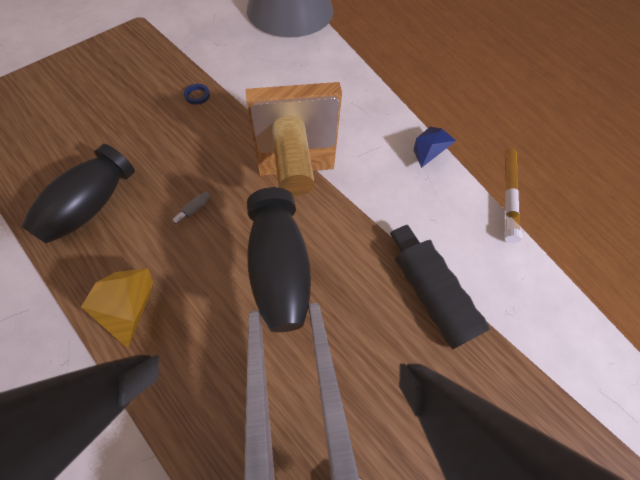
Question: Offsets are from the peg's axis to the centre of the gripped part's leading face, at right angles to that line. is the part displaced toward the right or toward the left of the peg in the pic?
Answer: toward the left
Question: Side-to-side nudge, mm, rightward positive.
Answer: 18.0 mm
